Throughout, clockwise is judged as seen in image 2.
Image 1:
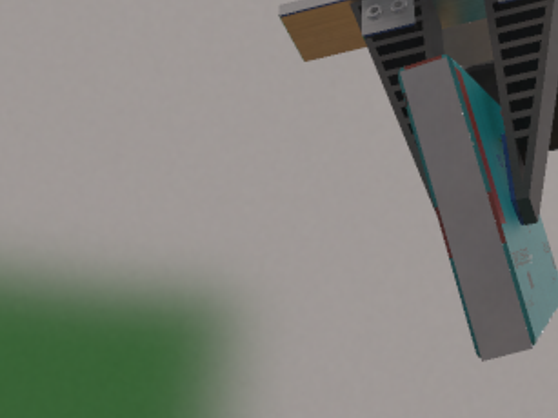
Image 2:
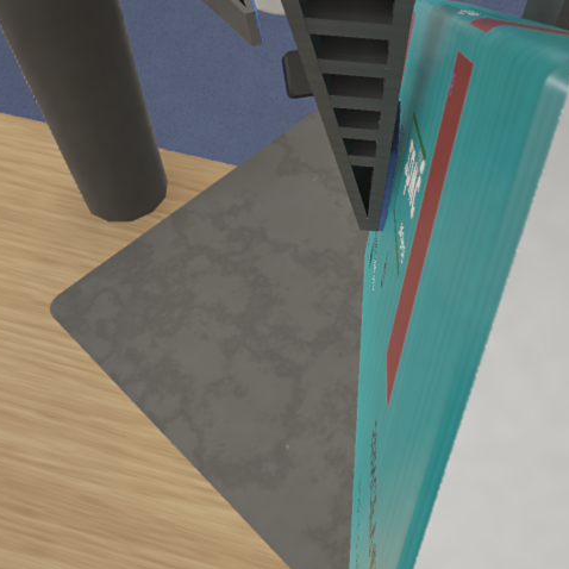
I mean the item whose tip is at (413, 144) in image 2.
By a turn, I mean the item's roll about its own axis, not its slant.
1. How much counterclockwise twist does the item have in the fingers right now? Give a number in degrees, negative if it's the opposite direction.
-5
